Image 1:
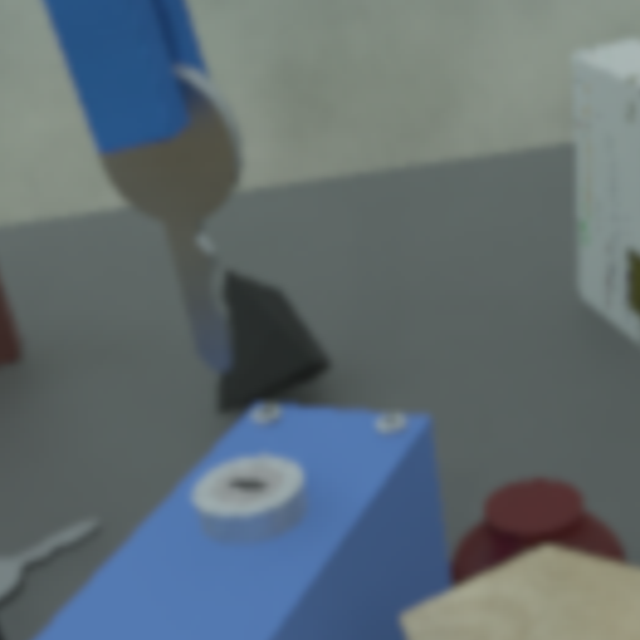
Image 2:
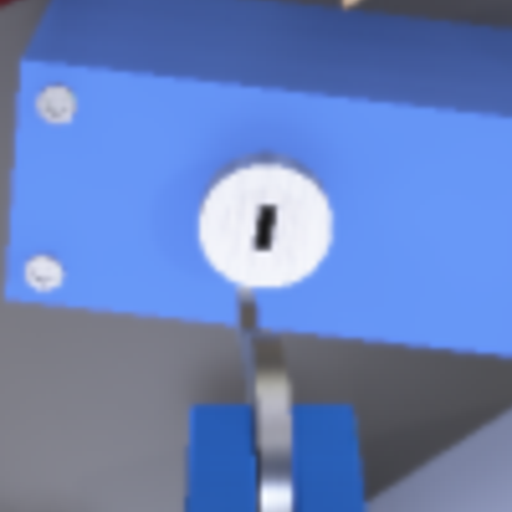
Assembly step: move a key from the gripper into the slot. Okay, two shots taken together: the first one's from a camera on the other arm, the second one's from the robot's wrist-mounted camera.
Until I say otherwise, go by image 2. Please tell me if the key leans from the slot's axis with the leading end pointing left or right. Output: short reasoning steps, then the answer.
Leading end at (243, 294)
30 mm back along its center line: (262, 407)
If it were straight, that would be at (245, 412)
The difference has a component of 17.4 px right
At about 9.19 px/mm, that's 17.4 / 9.19 = 1.9 mm
Its back end leans asin(1.9 / 30) = 4° that way, so its leading end points left
=> Left
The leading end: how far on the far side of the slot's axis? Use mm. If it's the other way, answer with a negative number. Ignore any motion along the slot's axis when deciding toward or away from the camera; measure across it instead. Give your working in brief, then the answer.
Image 2: leading end at (243, 294), slot at (265, 228)
Image 1: leading end at (223, 369), slot at (247, 485)
Let g be the gap along the axis, d the offset away from image 2's camera, and s the offset to the right in image 2
s ≈ -3.4 mm
In image 2 it looks 8.4 mm out along the axis: 0.39 g + 0.92 d + 0.02 s = 8.4
In image 1 it looks 18.5 mm out along the axis: 0.87 g + 0.2 d - 0.44 s = 18.5
Solving: g = 19.3 mm, d = 1.0 mm
=> 1.0
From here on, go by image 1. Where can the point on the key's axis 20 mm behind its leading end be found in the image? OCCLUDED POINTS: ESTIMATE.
(193, 248)
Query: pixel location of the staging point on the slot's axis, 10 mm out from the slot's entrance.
(235, 431)
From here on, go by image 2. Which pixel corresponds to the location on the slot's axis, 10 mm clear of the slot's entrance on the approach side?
(267, 256)
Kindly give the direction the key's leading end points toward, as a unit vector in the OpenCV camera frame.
[-0.05, -0.38, 0.92]
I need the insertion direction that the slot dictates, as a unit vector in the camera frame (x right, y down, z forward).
[0.02, -0.40, 0.91]
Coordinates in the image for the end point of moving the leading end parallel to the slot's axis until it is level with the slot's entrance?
(241, 236)
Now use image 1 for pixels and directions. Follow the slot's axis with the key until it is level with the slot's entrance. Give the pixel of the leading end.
(247, 474)
